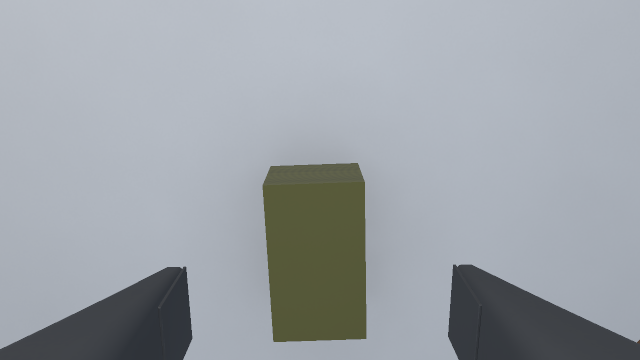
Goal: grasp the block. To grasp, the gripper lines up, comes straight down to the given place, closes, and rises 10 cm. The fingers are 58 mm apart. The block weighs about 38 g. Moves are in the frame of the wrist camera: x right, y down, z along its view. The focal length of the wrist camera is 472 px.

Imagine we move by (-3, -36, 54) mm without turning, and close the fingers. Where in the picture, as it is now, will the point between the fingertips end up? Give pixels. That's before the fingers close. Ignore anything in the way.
(309, 154)

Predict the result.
It's held firmly, and lifts cleanly.
